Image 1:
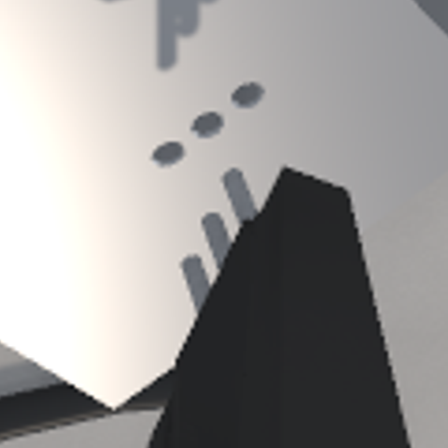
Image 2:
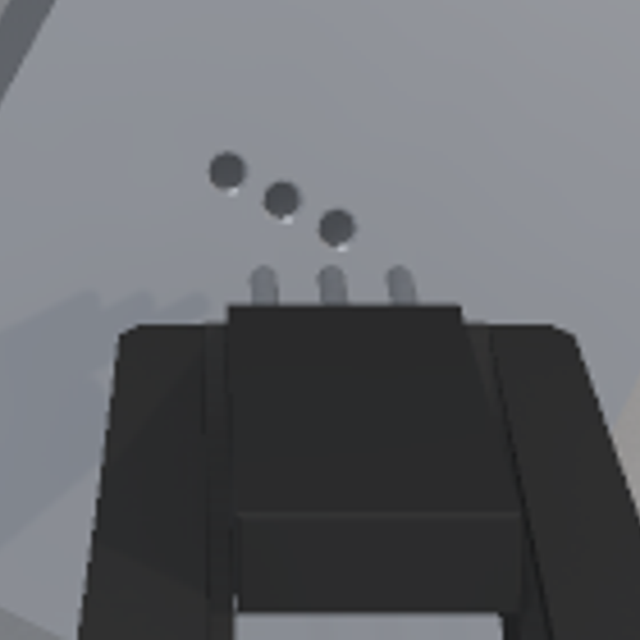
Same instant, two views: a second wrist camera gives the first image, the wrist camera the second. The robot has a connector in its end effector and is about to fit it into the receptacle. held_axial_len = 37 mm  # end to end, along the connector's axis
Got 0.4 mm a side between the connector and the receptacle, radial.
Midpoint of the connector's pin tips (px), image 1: (211, 220)
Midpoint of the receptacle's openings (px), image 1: (207, 125)
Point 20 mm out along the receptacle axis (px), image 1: (268, 281)
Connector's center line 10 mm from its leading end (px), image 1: (237, 291)
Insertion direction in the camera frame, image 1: [-0.28, -0.54, 0.79]
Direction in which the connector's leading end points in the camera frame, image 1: [-0.24, -0.40, 0.88]
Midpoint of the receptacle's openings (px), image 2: (282, 201)
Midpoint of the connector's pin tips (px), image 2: (331, 278)
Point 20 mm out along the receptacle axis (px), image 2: (334, 282)
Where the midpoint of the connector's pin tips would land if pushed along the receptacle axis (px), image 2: (301, 231)
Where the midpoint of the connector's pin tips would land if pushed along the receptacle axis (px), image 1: (179, 133)
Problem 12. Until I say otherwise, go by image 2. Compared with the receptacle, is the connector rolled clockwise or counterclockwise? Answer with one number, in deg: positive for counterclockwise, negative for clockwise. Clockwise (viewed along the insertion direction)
29.0
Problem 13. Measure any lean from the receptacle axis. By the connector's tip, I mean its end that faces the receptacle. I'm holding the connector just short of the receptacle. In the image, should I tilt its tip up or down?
Down
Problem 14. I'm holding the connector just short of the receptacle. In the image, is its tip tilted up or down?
Up
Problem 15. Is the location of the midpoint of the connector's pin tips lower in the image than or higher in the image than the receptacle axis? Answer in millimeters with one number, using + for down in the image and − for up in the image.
2.5
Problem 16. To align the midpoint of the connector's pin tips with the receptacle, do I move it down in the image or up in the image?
Up
